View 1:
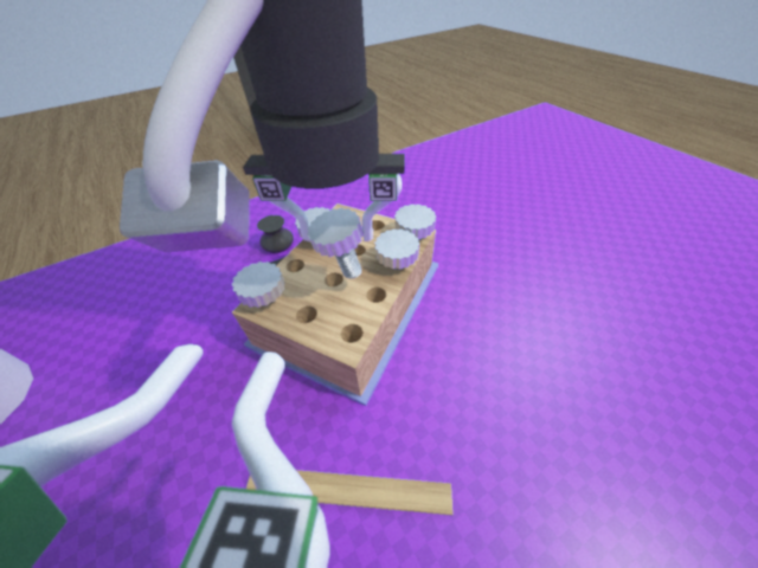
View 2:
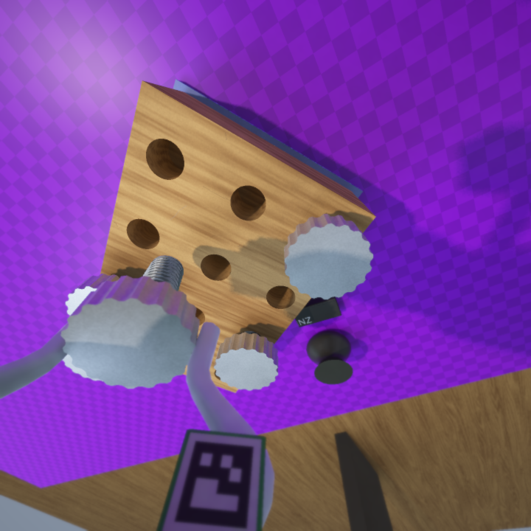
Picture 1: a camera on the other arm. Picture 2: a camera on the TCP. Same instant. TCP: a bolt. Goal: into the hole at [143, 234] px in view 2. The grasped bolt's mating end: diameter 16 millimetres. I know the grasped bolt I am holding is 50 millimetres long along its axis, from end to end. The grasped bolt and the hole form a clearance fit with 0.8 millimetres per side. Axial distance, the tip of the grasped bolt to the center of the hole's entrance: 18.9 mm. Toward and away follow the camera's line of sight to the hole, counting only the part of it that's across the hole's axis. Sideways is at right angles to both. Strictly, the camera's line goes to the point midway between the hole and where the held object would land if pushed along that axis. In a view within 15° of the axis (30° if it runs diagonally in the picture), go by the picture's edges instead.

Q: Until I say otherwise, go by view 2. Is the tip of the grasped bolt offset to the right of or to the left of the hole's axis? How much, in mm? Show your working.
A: Leading end at (167,269), hole at (143,234)
Gap along the axis ≈ 18.9 mm
Pushed straight in, it lands at (180,251)
Its miss has a component of 38.9 px to the right
Scale that way ≈ 1.97 px/mm
Offset = 38.9 / 1.97 = 19.7 mm
=> Right, 19.7 mm

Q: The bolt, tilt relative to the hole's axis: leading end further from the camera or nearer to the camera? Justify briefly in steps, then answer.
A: Leading end at (167,269)
50 mm back along its center line: (132,347)
If it were straight, that would be at (105,351)
The difference has a component of 15.7 px nearer to the camera
At about 2.16 px/mm, that's 15.7 / 2.16 = 7.3 mm
Its tail end leans asin(7.3 / 50) = 8° that way, so its leading end points further from the camera
=> Further

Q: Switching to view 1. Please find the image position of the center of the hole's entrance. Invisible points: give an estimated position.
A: (376,294)

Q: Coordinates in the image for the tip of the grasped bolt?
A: (352,272)

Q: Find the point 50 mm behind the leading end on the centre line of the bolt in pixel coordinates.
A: (333,225)

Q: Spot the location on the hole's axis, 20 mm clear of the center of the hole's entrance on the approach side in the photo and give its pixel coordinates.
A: (375,278)

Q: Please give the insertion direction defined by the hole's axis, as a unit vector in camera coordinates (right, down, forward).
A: [0.04, 0.66, 0.75]

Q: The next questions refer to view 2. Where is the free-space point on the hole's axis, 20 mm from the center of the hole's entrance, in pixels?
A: (123,251)

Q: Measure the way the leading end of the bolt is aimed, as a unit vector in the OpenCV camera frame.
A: [-0.12, -0.47, 0.87]

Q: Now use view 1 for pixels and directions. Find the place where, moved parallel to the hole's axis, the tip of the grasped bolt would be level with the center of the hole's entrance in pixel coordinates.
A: (354,287)
